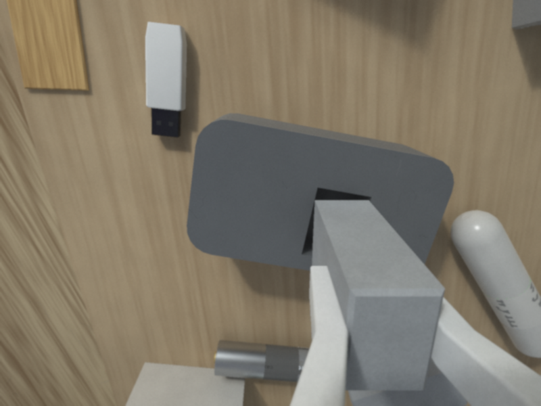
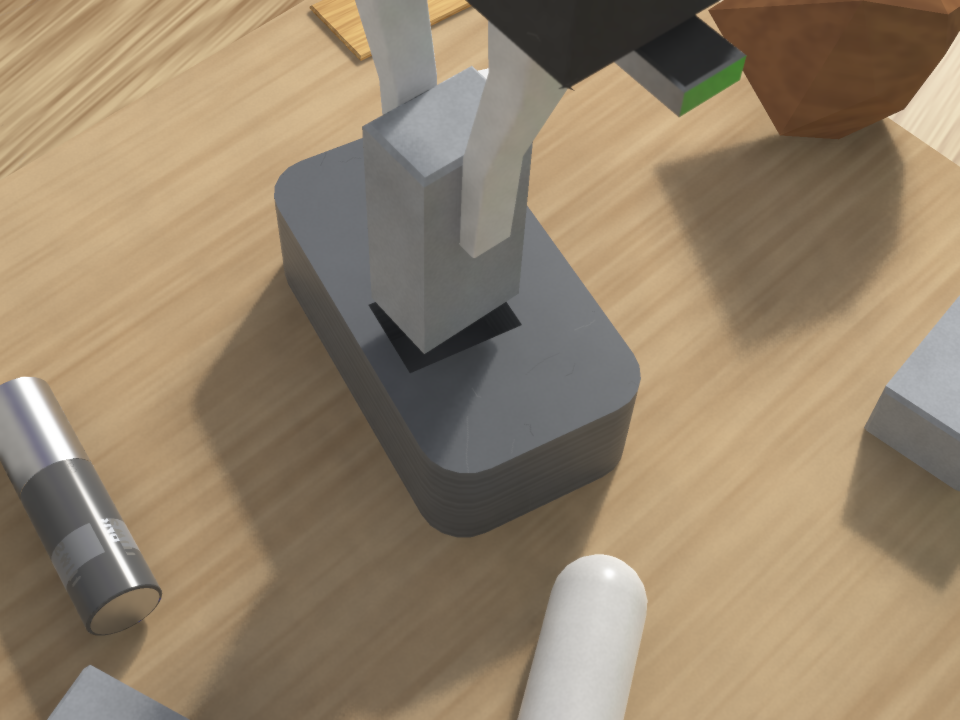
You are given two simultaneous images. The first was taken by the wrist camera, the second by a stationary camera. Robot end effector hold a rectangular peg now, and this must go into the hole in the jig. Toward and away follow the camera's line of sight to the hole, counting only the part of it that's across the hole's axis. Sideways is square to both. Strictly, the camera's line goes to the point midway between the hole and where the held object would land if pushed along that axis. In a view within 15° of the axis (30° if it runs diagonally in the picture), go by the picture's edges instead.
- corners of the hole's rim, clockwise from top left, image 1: (317, 187), (371, 196), (352, 262), (301, 254)
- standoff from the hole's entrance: 6.7 mm

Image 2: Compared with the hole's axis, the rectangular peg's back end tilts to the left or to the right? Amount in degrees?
0°

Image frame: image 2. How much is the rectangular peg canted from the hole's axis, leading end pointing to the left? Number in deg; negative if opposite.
0
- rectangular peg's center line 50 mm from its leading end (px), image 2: (448, 154)
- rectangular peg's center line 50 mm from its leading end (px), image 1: (377, 316)
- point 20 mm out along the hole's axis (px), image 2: (446, 263)
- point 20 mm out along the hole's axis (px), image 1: (346, 249)
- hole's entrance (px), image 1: (335, 226)

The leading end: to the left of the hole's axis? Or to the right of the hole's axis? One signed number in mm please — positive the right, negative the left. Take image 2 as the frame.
0.0

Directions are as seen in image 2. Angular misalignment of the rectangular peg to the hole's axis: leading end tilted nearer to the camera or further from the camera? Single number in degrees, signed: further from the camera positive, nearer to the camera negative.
0
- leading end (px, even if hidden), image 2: (445, 298)

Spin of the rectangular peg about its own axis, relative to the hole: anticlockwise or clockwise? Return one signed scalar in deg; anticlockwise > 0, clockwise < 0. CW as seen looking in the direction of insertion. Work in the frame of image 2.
10

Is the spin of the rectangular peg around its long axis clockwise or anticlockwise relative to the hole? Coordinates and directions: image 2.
anticlockwise
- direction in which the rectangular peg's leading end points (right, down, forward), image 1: [0.00, -0.33, 0.94]
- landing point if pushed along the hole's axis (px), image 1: (335, 226)
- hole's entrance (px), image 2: (445, 314)
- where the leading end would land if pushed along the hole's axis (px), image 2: (445, 314)
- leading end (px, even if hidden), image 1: (338, 233)

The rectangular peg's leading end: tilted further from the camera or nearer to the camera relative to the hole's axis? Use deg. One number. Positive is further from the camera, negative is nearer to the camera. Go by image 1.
0

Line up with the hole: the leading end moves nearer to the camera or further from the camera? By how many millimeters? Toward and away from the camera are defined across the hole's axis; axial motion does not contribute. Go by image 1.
0.0 mm

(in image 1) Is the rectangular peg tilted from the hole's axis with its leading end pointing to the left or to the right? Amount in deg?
0°
